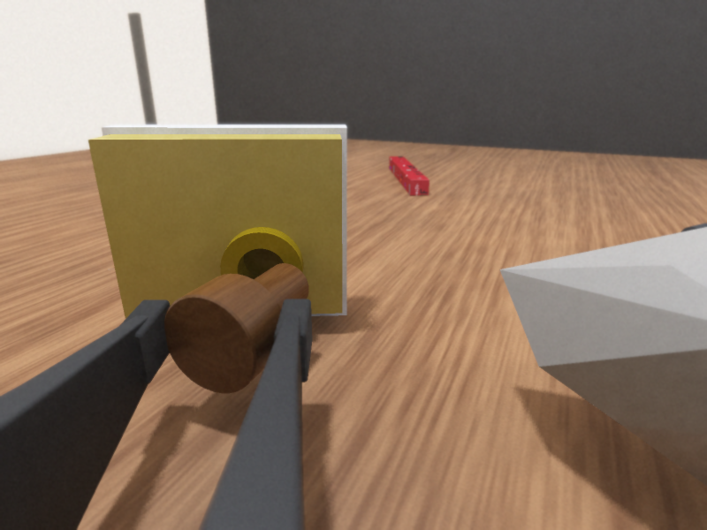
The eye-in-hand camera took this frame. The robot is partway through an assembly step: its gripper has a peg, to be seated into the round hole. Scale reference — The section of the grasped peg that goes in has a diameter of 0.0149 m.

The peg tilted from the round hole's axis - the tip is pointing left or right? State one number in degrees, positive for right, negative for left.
23
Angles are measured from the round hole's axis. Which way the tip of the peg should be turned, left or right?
It should be turned to the left.
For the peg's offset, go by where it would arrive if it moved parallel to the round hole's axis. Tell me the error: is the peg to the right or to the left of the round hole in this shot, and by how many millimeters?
To the right, 9 millimeters
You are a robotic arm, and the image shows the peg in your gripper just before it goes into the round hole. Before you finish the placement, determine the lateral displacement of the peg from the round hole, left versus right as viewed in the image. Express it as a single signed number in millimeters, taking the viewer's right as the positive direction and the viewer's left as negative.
+9 mm
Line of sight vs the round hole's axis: 24°
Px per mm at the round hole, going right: 3.2
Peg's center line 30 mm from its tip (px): [231, 328]
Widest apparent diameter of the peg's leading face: 47 px
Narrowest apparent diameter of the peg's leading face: 38 px
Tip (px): [287, 285]
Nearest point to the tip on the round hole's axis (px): [259, 277]
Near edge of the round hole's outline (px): [267, 249]
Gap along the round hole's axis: 5 mm
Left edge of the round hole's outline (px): [237, 265]
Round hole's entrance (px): [261, 271]
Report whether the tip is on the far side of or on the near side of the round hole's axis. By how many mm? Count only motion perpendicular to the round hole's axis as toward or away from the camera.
0 mm
